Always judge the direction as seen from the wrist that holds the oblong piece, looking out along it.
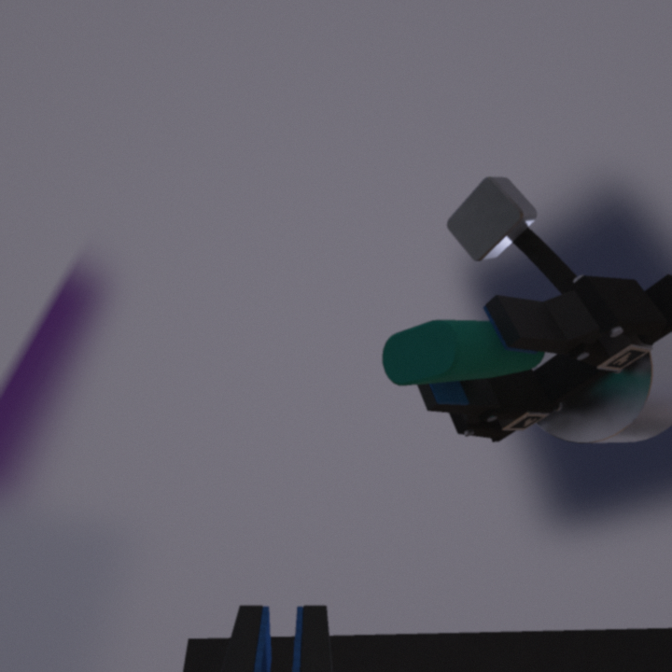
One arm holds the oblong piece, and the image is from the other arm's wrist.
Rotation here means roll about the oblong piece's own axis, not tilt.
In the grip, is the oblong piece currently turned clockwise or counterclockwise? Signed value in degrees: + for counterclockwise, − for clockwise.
22
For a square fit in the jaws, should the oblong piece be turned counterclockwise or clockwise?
clockwise
